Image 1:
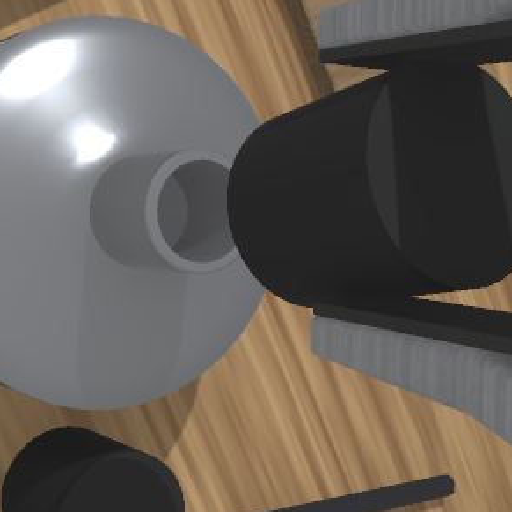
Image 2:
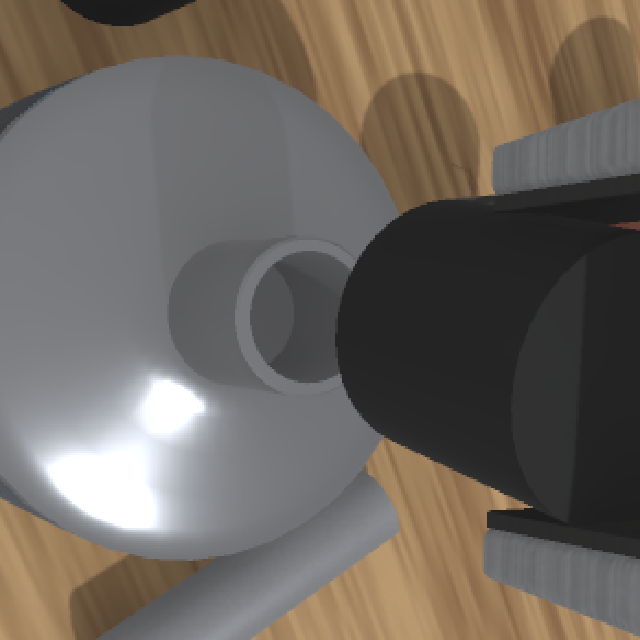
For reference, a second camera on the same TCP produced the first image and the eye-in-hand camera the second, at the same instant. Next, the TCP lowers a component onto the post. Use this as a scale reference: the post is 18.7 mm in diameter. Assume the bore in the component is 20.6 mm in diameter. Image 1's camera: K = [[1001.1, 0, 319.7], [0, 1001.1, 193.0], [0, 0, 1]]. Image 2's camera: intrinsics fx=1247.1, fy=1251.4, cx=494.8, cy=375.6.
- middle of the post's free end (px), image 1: [203, 211]
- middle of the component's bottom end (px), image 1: [310, 209]
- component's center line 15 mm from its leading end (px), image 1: [386, 189]
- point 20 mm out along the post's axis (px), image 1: [280, 210]
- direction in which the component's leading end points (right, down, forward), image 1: [-0.58, 0.16, 0.80]
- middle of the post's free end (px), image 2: [310, 317]
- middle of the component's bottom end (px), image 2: [444, 325]
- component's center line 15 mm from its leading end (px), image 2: [539, 355]
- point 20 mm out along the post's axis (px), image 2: [404, 322]
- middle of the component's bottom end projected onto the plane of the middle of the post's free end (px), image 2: [311, 318]
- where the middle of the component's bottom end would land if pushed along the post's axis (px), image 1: [202, 210]
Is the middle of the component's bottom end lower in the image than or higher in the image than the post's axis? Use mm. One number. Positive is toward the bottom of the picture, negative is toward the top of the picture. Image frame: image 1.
-0.1
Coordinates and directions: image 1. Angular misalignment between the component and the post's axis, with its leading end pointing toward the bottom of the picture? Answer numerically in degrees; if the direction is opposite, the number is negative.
8
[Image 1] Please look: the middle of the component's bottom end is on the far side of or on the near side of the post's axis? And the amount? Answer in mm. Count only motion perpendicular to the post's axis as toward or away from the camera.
0.1 mm to the near side
